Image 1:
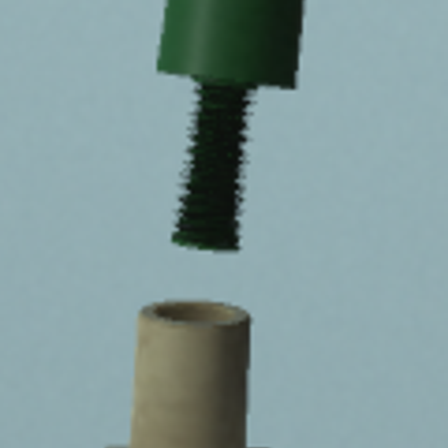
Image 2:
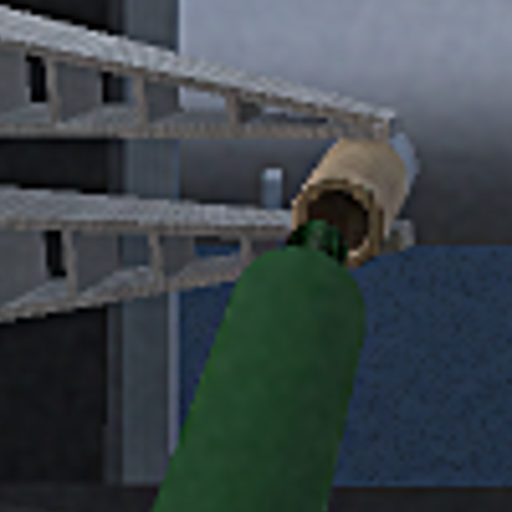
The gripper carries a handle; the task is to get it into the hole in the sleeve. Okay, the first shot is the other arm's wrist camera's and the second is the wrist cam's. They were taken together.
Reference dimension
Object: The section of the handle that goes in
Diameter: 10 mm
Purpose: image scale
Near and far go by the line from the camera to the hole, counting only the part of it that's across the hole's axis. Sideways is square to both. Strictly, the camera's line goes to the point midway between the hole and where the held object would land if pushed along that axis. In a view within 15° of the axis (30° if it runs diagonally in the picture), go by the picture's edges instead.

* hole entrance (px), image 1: (194, 312)
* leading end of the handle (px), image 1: (205, 246)
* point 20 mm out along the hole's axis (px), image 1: (202, 157)
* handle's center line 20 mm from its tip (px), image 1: (224, 94)
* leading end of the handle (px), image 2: (317, 248)
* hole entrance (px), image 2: (337, 223)
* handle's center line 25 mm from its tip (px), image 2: (295, 323)
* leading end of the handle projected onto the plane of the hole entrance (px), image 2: (328, 229)
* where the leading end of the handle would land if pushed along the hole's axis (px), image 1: (201, 315)

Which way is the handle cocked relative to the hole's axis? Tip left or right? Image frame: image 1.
left

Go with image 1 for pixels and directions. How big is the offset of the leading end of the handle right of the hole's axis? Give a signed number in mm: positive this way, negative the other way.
1.0

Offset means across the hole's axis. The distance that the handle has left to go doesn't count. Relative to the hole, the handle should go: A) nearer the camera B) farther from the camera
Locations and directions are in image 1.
B

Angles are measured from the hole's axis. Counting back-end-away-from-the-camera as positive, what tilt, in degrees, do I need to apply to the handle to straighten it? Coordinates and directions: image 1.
-5 degrees

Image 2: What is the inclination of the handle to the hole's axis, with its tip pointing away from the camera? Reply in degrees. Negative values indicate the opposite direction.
-1
